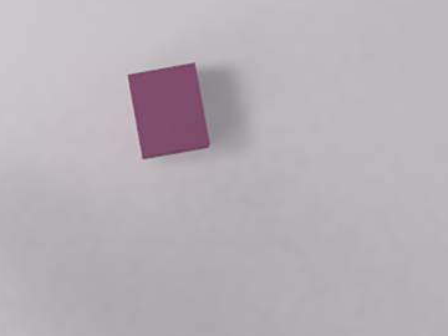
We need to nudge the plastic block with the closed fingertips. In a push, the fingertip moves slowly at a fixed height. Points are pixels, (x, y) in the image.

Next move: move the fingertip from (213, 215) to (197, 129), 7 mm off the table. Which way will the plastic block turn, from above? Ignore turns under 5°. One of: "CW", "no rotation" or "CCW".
CCW
